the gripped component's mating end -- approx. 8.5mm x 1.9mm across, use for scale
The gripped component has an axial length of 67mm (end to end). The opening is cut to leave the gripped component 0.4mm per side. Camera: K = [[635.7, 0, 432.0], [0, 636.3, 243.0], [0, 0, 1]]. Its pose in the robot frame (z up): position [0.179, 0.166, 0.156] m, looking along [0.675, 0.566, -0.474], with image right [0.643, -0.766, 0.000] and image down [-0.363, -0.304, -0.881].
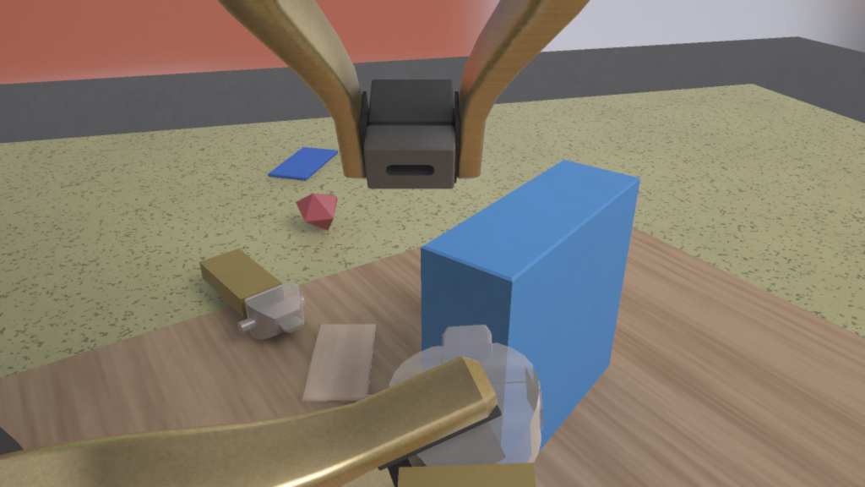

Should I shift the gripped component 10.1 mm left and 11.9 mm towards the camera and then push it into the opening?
No. Twist the gripped component 8° clockwise, as seen from its tail end. Then make that move, and slide it straight in.

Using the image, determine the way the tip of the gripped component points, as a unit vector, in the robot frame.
[0.75, 0.59, 0.31]

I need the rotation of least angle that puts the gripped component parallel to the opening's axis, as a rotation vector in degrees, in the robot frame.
[0, -1, 1]

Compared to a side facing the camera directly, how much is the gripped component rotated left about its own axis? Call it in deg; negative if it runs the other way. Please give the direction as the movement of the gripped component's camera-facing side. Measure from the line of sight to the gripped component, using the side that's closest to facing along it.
5

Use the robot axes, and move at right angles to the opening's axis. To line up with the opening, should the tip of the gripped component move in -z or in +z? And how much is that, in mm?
+z, 11.1 mm

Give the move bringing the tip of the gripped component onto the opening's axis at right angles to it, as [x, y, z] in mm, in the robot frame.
[-9.5, 5.3, 11.1]
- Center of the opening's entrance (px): (410, 170)
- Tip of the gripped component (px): (466, 328)
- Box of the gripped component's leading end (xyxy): [446, 324, 486, 332]
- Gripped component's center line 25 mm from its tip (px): (468, 467)
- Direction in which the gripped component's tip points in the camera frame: [0.03, -0.72, 0.69]
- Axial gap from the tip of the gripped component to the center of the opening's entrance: 28.0 mm
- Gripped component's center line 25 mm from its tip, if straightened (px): (472, 469)
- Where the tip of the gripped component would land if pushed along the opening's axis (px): (461, 214)
